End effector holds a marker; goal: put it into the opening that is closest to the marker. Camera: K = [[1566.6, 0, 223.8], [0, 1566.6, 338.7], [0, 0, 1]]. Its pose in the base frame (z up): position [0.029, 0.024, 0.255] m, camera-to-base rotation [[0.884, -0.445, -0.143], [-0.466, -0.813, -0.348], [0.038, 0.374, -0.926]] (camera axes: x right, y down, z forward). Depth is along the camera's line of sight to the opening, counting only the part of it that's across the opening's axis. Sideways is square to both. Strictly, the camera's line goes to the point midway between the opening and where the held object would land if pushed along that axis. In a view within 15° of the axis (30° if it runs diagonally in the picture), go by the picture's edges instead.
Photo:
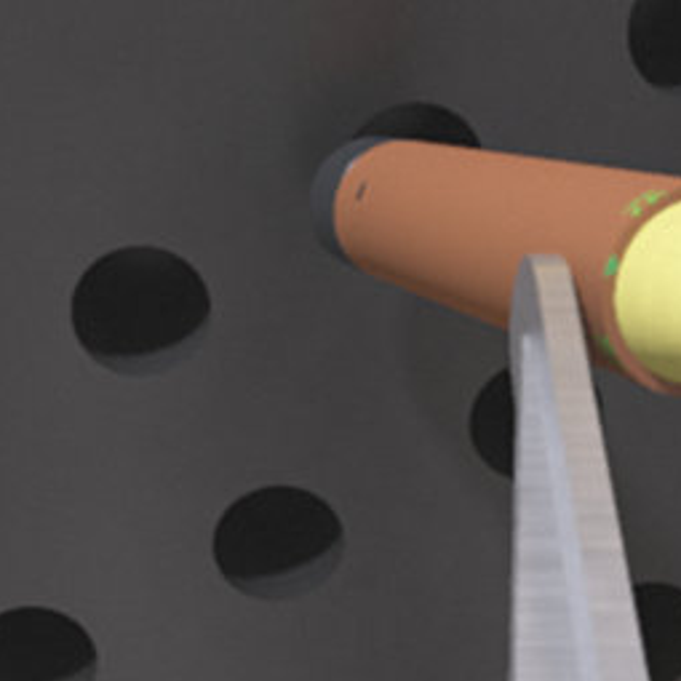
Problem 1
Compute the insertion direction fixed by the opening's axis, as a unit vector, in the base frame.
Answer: [0.00, 0.00, -1.00]
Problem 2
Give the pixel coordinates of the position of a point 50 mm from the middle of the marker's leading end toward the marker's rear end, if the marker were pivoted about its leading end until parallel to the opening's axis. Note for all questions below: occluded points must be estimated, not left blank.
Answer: (427, 335)
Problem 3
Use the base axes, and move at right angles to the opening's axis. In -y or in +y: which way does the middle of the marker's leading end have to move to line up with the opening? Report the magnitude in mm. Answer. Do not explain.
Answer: -y, 3 mm
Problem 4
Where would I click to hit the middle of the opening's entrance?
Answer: (413, 173)
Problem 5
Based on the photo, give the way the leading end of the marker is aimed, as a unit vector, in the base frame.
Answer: [-0.26, -0.09, -0.96]
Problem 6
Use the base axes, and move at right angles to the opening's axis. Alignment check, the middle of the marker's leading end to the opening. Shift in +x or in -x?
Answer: +x
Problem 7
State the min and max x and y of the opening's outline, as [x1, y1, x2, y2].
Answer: [341, 102, 485, 241]
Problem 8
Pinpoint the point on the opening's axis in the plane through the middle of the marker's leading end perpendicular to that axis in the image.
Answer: (426, 197)
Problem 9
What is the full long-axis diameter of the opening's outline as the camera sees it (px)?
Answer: 147 px
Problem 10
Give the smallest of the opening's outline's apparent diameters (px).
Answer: 137 px
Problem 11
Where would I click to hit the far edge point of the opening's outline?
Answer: (442, 234)
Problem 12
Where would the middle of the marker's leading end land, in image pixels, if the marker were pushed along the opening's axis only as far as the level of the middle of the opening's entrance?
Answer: (360, 179)
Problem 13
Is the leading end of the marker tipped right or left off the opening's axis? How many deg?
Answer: left, 15°
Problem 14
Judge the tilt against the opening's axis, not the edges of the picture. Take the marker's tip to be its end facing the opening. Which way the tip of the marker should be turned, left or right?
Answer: It should be turned to the right.
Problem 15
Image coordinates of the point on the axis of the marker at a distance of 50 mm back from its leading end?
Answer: (514, 241)
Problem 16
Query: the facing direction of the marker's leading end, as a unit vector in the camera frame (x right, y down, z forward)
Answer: [-0.23, -0.17, 0.96]
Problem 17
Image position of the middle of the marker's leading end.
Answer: (370, 203)
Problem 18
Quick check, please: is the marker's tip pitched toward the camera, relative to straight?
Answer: No
